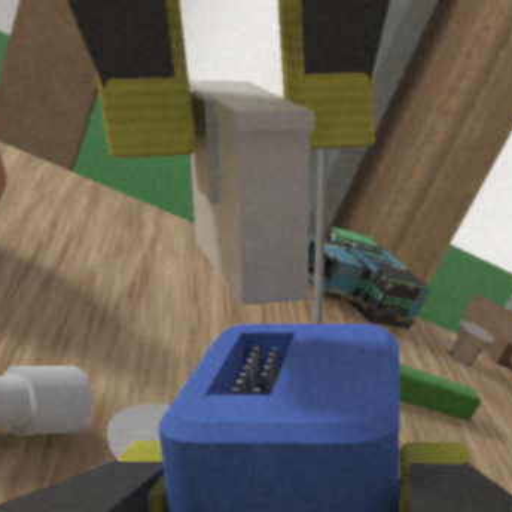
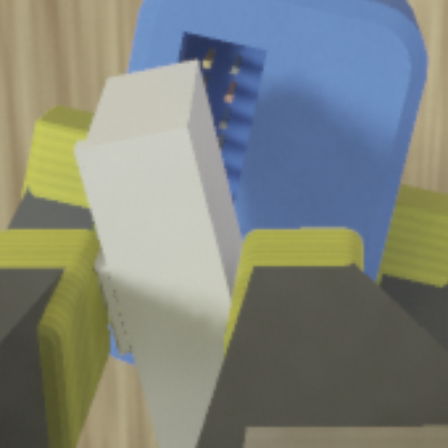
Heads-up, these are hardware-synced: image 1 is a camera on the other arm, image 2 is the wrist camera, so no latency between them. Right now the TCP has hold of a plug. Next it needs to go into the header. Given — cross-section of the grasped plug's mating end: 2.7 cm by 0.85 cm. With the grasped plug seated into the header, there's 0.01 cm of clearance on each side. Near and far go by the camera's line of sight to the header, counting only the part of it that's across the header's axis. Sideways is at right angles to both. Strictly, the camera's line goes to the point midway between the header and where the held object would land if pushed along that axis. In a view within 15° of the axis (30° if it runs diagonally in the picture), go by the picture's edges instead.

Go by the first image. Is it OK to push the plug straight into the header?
Not yet. Tilt the plug's back end 2.8° left and 5.0° to the far side, pivoting on its leading end. Turn it 24.3° clockwise, as seen from its back end. Then guide it straight in.
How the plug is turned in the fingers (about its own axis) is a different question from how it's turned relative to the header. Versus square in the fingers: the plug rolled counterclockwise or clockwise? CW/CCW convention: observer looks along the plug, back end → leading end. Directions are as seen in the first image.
counterclockwise
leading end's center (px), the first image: x=247, y=270
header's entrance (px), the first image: x=254, y=360
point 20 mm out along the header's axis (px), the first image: x=243, y=220
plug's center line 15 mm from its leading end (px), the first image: x=244, y=157
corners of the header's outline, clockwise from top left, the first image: x=240, y=332, x=294, y=333, x=270, y=395, x=204, y=395
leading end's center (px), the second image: x=187, y=201
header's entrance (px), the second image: x=199, y=166
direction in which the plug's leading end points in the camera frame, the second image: [-0.07, -0.38, 0.92]
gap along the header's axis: 13.2 mm
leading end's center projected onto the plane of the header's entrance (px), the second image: x=199, y=166
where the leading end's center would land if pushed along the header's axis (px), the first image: x=254, y=360
